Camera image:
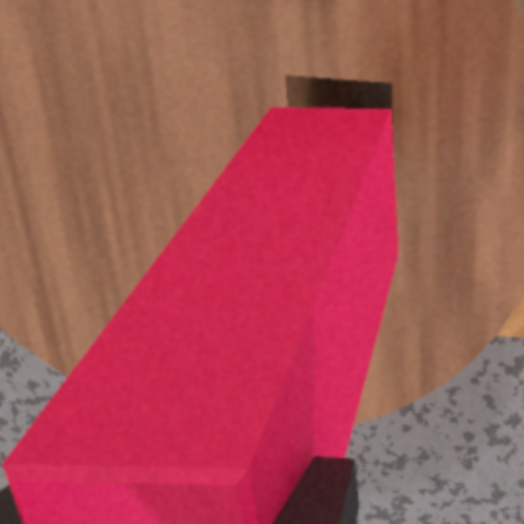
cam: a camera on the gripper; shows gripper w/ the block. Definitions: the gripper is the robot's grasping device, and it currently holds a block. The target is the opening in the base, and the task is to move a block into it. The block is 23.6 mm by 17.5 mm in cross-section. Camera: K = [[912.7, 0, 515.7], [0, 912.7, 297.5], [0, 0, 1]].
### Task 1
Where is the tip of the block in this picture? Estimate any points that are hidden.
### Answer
(338, 181)
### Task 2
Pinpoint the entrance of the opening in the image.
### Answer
(341, 147)
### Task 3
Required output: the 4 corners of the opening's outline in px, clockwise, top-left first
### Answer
(284, 74), (392, 82), (394, 214), (295, 206)
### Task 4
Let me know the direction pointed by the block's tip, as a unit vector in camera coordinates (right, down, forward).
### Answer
[0.01, -0.50, 0.86]
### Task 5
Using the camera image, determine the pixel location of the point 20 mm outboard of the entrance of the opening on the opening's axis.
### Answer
(311, 193)
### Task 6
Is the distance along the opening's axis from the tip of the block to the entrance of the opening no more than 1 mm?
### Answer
No
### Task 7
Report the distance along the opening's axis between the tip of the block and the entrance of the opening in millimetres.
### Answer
22.1 mm
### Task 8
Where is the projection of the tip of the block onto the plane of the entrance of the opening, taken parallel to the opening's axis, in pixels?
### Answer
(369, 131)
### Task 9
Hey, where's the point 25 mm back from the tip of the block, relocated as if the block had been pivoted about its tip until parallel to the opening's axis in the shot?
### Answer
(291, 257)
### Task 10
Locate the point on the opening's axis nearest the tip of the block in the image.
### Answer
(307, 198)
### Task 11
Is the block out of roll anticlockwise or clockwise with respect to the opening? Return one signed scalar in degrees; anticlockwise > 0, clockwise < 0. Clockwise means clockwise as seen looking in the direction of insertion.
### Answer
2
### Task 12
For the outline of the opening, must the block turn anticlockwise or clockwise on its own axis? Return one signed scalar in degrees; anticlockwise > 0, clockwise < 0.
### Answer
-2
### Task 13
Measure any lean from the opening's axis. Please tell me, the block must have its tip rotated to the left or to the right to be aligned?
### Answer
To the right.
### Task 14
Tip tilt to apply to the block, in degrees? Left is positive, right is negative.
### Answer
-4°
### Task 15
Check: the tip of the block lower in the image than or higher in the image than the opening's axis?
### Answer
Higher
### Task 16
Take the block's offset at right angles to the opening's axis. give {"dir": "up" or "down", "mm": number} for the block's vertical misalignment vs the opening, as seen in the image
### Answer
{"dir": "up", "mm": 3.1}
